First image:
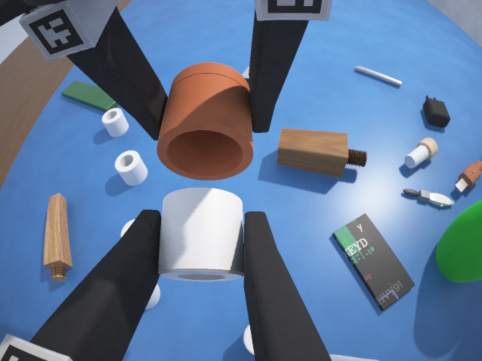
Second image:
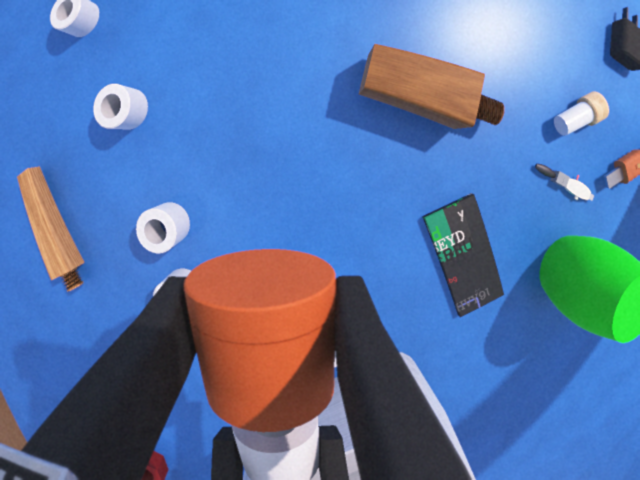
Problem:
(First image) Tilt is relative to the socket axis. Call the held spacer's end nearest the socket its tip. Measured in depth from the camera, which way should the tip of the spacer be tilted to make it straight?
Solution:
Away from the camera
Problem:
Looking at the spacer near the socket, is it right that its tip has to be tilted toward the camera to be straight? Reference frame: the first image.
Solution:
No
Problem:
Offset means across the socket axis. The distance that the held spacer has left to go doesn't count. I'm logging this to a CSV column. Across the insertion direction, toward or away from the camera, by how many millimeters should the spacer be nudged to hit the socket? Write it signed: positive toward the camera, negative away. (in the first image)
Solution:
4.2
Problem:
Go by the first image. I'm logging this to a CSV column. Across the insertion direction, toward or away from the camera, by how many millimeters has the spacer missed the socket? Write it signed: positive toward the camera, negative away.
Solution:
-4.2
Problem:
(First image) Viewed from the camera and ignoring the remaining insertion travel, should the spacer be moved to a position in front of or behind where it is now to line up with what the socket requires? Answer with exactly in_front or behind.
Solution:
in_front
